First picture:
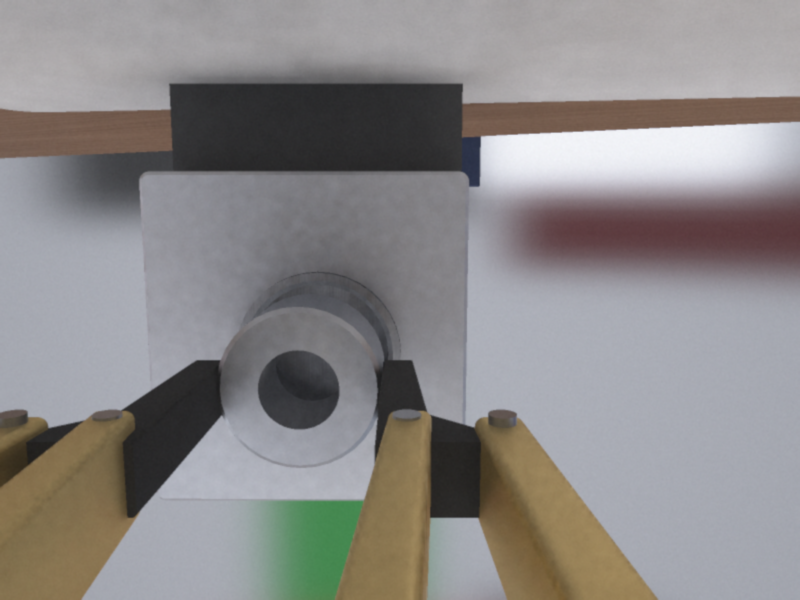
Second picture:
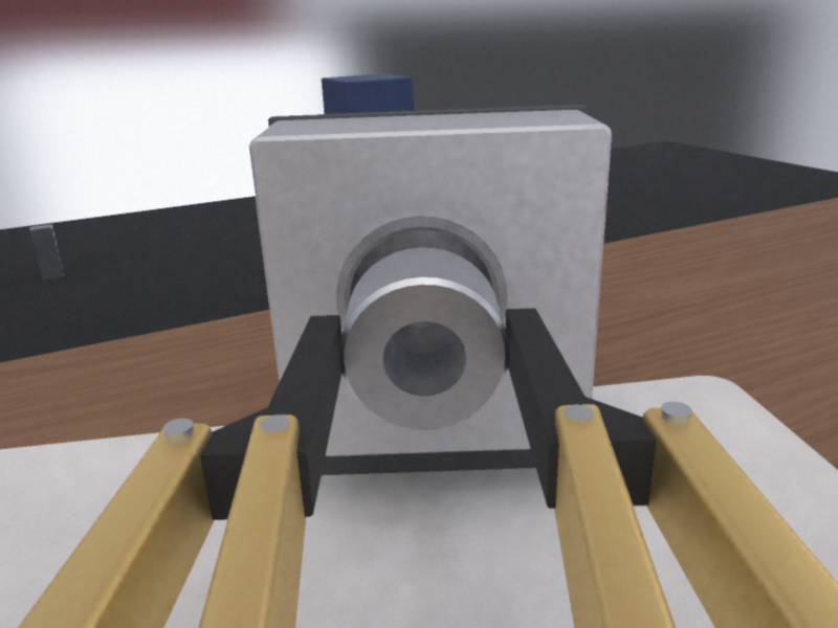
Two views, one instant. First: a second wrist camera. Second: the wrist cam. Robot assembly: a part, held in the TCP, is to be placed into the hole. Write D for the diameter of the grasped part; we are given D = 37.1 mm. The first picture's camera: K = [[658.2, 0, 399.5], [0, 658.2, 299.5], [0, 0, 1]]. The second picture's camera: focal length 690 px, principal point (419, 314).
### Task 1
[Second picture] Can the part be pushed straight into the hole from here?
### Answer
Yes. It's lined up and straight, so guide it straight in.
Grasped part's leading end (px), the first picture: (311, 366)
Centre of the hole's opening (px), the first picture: (318, 354)
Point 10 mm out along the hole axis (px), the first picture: (313, 363)
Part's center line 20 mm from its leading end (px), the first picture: (299, 388)
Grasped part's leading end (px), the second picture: (423, 319)
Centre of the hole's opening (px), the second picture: (421, 302)
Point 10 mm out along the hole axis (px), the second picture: (422, 317)
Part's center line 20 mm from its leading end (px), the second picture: (424, 356)
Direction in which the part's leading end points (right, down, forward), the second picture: [-0.01, -0.39, 0.92]
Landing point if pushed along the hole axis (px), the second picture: (422, 301)
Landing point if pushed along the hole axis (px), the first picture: (317, 355)
